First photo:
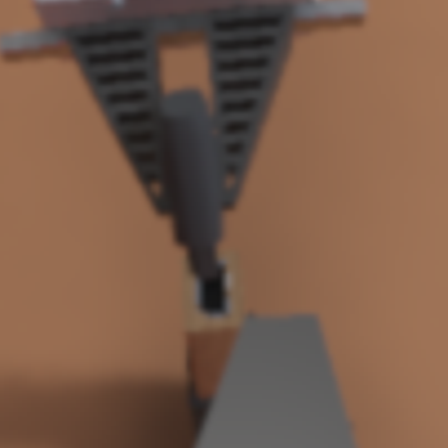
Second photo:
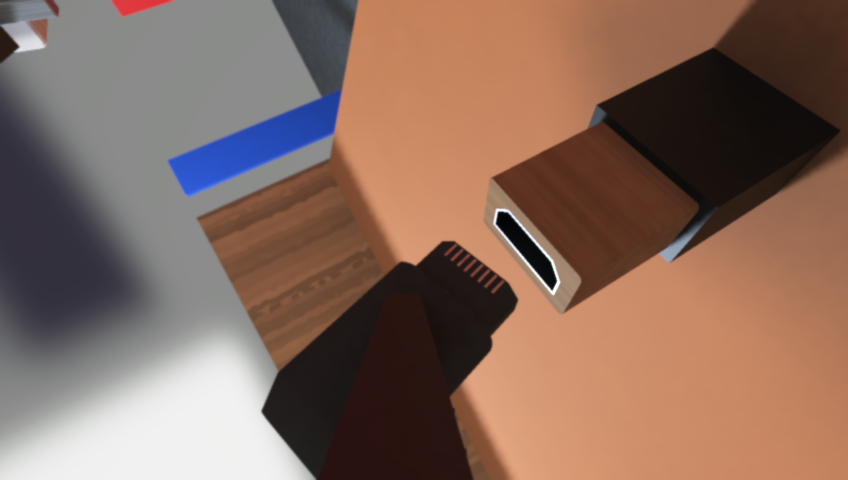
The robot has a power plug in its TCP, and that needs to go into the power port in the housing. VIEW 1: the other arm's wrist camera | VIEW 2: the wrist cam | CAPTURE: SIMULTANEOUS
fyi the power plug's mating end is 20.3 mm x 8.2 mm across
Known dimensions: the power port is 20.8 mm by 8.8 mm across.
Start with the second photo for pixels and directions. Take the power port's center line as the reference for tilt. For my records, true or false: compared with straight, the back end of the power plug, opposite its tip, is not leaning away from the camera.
True
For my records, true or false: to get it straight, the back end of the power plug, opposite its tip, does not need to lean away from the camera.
False
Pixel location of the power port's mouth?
(525, 246)
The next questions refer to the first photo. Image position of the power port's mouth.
(212, 289)
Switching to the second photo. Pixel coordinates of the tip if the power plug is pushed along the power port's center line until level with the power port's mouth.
(526, 243)
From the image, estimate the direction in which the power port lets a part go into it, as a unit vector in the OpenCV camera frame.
[0.85, -0.45, 0.26]
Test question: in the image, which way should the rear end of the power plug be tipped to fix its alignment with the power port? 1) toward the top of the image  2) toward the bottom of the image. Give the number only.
1
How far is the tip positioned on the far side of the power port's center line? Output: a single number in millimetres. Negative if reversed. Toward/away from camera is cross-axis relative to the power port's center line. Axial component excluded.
-1.0
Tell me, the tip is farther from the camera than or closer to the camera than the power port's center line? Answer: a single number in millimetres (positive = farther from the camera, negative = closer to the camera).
-1.0
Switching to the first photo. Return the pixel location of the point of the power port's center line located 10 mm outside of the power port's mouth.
(208, 265)
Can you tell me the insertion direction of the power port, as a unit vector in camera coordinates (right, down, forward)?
[0.02, 0.73, 0.69]
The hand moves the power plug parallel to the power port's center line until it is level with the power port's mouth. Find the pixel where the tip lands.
(208, 289)
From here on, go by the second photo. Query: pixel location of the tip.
(479, 270)
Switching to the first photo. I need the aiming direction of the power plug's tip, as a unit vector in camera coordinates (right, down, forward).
[0.06, 0.88, 0.47]
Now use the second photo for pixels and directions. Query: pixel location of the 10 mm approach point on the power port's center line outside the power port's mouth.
(487, 268)
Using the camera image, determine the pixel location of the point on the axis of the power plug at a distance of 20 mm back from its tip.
(411, 338)
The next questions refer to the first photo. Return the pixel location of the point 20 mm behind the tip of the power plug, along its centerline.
(195, 196)
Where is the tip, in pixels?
(203, 260)
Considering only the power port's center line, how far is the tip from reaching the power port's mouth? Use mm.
12.3 mm
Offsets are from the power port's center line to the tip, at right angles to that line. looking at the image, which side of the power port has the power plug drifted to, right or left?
left
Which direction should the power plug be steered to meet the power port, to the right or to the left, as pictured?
It should be steered to the right.
